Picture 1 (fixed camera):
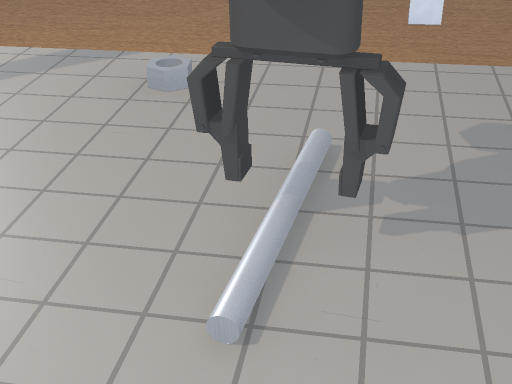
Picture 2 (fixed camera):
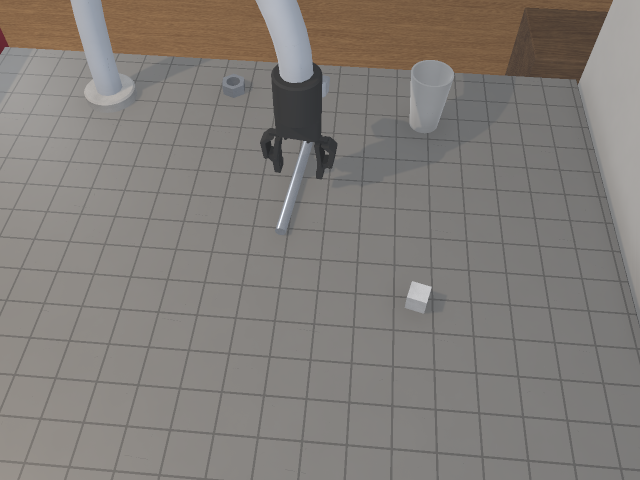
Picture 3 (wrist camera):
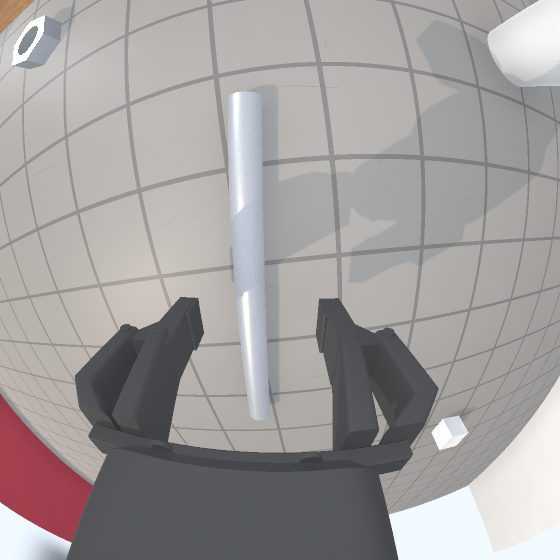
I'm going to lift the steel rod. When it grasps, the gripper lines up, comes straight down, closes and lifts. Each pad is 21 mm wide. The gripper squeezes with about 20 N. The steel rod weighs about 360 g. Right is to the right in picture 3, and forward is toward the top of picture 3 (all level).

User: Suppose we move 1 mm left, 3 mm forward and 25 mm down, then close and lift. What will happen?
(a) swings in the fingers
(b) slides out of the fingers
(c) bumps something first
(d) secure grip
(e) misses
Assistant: d
